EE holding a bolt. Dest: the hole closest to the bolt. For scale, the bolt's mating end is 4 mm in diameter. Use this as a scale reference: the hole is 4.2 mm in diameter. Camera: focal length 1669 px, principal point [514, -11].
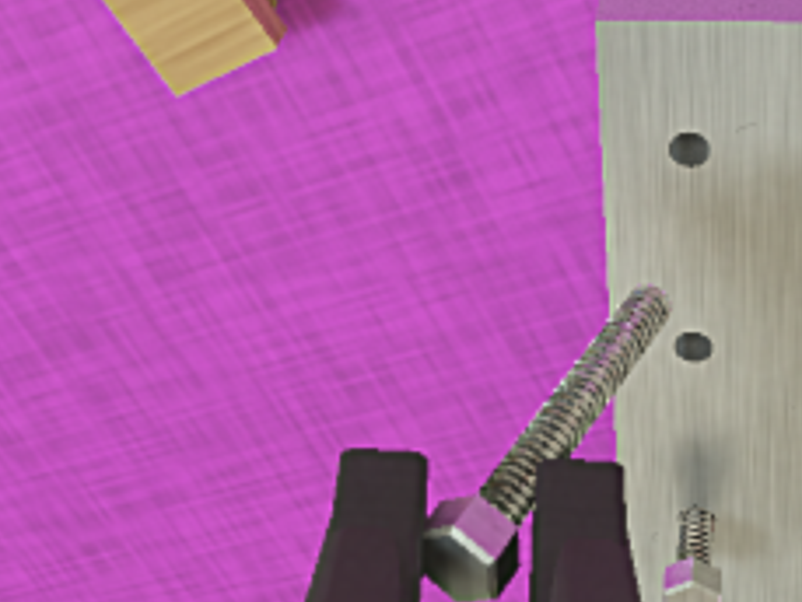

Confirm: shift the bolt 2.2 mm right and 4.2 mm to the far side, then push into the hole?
No. Tilt the bolt's tail end 20.5° right, pivoting on its leading end. Then make that move, and guide it straight in.
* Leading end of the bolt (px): [651, 303]
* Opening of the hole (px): [689, 149]
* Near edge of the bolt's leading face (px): [653, 284]
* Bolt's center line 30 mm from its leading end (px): [476, 539]
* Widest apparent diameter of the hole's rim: 42 px
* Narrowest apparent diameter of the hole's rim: 35 px
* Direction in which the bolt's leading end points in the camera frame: [0.47, -0.40, 0.78]
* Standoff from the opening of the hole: 29.9 mm
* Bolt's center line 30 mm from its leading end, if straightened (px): [623, 581]
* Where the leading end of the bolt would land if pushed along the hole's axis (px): [670, 112]
